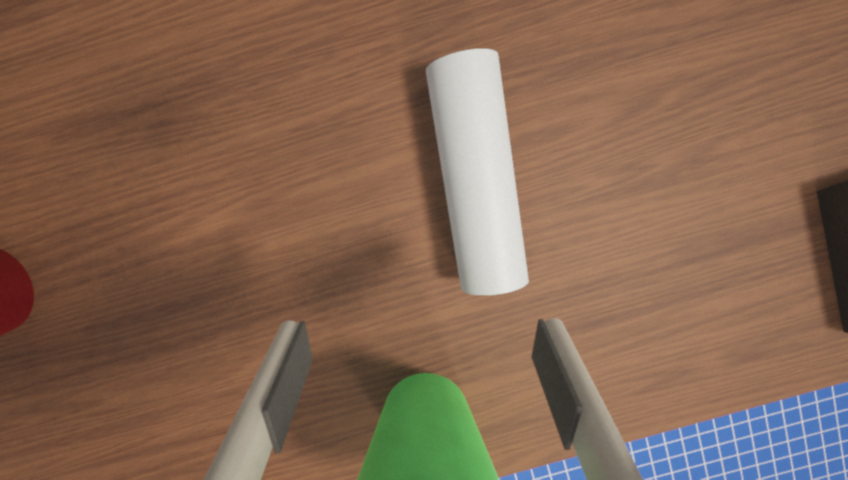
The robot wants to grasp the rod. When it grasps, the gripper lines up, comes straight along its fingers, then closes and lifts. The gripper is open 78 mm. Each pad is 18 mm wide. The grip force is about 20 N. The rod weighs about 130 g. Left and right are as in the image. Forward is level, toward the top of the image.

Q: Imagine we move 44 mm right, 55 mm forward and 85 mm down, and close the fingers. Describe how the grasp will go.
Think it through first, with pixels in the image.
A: Open fingertips: (429, 182) and (569, 181)
Their height above the table: 23 mm
Way in: clear.
The fingers overlap it by 20 mm from their tips.
Width at the pads: 39 mm
Once gripped, the pads press on it about 15° from head-on.
Weight: about 130 g
Center of mass: (478, 178)
The pads can hold that.
Answer: It's held firmly, and lifts cleanly.

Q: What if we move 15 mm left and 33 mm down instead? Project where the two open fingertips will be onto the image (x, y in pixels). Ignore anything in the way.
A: (297, 308) and (476, 307)

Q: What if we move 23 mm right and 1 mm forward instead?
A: (376, 336) and (601, 334)
